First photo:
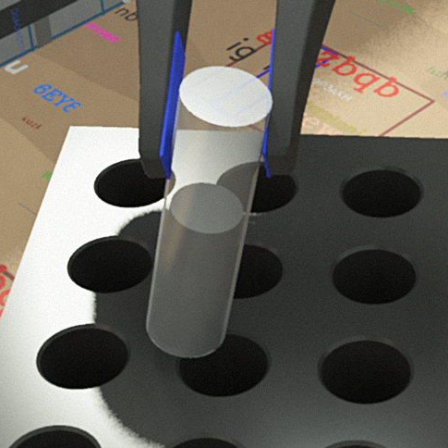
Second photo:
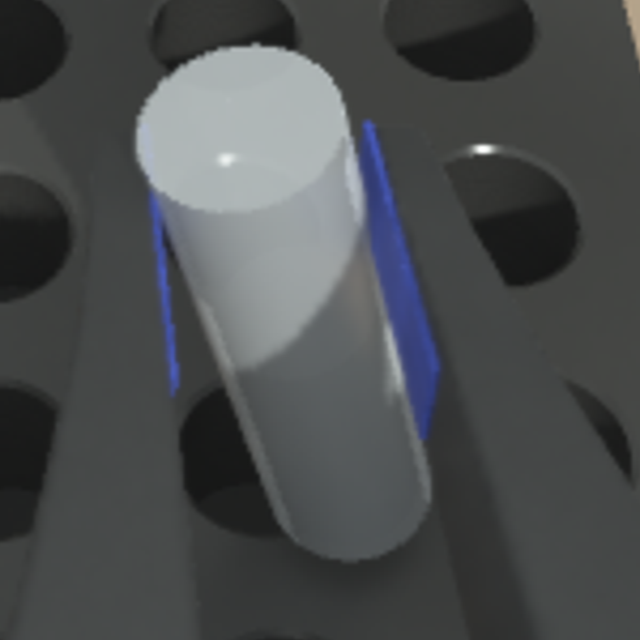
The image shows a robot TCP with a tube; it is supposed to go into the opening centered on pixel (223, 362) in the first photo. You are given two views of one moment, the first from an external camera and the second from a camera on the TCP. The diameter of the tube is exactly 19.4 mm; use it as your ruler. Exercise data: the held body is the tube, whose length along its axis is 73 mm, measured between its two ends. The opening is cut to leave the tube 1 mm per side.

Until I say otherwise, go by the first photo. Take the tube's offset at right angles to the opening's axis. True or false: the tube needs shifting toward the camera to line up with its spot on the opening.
True

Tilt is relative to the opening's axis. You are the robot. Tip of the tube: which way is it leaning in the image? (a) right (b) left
b

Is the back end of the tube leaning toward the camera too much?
Yes

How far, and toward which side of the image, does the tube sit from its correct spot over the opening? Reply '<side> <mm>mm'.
left 8.2mm

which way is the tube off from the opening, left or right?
left
